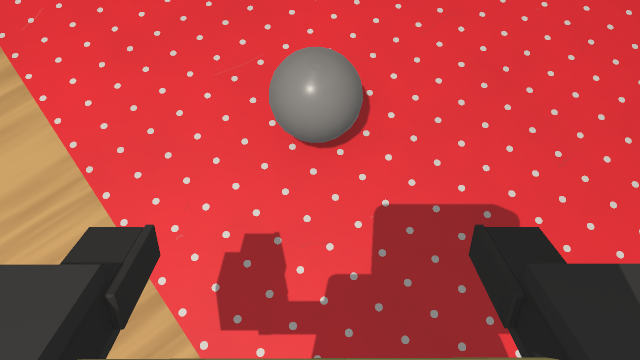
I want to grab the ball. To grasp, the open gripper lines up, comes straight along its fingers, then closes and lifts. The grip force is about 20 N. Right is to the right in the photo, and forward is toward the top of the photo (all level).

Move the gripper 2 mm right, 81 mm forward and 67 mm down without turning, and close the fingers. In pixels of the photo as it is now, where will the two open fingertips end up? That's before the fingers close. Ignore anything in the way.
(235, 100) and (404, 100)

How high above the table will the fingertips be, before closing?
26 mm

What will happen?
It's held firmly, and lifts cleanly.
